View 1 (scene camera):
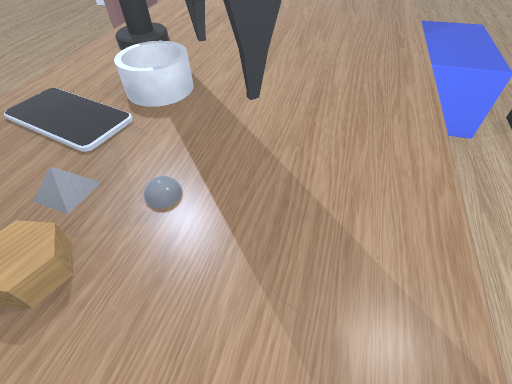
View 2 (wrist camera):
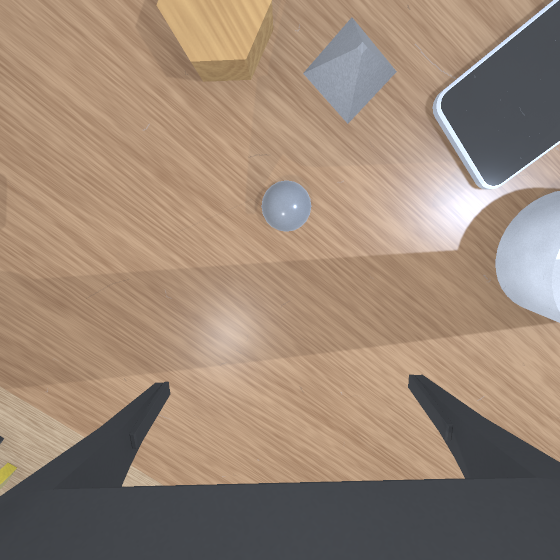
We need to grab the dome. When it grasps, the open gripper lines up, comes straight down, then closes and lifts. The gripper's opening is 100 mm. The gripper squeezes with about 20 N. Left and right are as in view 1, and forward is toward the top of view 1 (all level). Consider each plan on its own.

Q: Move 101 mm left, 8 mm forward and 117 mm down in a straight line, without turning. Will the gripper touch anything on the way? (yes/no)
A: yes

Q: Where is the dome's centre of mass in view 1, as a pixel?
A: [161, 189]

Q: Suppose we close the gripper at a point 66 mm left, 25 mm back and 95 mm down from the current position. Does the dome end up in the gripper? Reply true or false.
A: false
